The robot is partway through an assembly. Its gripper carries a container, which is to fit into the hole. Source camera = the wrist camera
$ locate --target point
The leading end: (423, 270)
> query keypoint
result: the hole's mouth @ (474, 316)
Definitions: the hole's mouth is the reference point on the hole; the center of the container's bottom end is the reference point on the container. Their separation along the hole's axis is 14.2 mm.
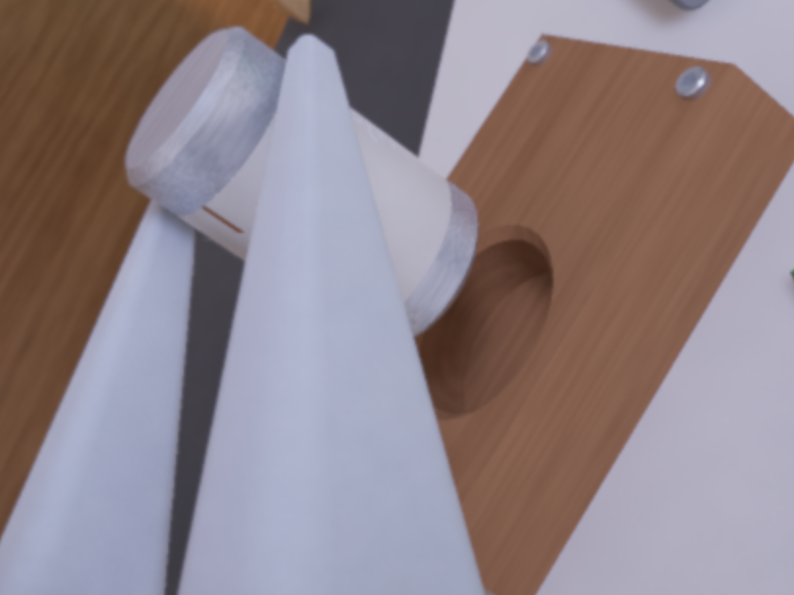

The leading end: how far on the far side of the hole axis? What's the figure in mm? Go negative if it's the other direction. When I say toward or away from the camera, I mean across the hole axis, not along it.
-1
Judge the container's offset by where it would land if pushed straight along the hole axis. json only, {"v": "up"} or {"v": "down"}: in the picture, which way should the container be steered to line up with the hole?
{"v": "down"}
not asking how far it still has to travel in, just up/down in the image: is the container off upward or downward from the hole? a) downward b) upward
b
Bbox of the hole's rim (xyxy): [410, 234, 543, 408]
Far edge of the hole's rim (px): (434, 288)
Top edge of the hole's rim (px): (523, 237)
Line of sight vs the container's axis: 60 degrees
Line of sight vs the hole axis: 56 degrees
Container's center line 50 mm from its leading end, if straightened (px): (200, 114)
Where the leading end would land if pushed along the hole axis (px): (481, 310)
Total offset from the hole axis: 2 mm
